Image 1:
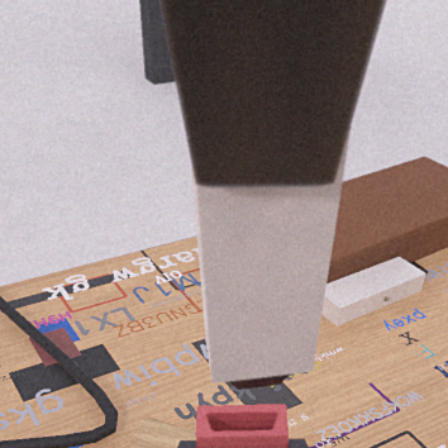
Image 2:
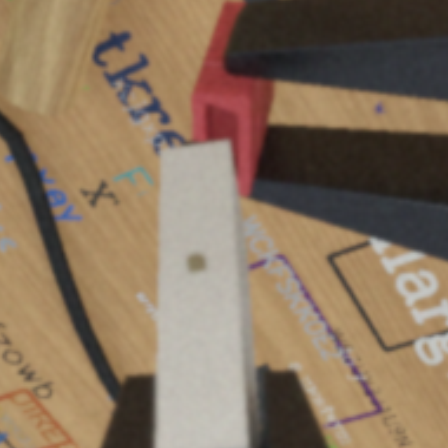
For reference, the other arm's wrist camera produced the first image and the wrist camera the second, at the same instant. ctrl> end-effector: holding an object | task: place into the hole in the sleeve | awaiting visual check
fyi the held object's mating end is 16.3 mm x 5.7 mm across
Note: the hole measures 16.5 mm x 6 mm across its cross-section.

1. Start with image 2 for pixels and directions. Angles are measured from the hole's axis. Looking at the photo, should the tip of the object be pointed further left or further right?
It should be pointed further right.
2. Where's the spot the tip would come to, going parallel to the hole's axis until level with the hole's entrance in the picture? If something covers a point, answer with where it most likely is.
[216, 129]
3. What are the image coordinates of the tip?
[204, 168]
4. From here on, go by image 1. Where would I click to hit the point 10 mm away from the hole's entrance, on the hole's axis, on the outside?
[241, 387]
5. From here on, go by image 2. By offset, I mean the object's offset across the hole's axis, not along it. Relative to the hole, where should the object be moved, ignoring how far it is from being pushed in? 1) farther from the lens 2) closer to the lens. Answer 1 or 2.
1
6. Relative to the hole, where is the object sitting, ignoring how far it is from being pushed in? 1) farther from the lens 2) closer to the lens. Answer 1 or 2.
2
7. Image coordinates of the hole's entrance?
[221, 146]
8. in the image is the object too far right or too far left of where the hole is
too far left
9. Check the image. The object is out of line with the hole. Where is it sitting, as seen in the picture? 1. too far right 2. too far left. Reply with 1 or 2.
2
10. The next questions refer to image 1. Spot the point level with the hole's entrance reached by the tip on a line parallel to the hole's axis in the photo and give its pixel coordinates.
[257, 417]
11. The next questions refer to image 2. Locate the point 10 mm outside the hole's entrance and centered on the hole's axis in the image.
[211, 181]
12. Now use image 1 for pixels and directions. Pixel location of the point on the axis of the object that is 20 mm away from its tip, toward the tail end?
[259, 313]
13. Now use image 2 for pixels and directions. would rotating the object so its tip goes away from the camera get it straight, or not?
no
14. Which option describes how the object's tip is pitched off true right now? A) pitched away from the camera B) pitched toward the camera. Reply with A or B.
A
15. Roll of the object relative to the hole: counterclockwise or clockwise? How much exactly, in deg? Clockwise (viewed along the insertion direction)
7° counterclockwise
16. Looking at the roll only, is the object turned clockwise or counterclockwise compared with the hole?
counterclockwise
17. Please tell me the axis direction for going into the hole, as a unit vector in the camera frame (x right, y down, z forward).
[0.17, -0.71, 0.68]
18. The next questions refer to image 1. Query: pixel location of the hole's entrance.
[242, 420]
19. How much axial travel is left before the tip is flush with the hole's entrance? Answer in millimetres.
11.3 mm
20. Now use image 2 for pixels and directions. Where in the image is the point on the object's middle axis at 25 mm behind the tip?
[207, 267]
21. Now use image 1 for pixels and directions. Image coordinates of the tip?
[257, 379]
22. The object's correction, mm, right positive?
-3.5 mm
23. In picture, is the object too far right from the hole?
Yes
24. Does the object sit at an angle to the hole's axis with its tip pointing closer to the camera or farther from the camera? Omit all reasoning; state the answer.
farther
